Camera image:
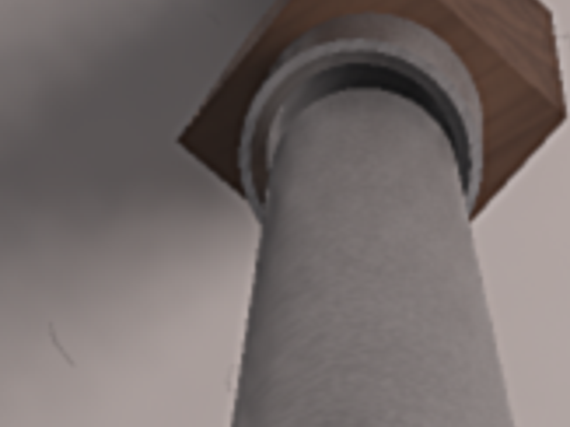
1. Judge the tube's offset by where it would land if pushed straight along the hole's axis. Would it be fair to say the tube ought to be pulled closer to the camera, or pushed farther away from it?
pulled
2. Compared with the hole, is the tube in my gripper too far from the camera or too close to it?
It's too far from the camera.
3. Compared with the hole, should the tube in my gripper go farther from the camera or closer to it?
It should go closer to the camera.
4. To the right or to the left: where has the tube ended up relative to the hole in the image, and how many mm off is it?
To the right, 1 mm
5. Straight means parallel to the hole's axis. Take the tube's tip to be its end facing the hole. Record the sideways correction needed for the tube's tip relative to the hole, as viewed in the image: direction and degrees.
Right, 4°
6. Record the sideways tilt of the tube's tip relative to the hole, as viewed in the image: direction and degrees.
Left, 4°
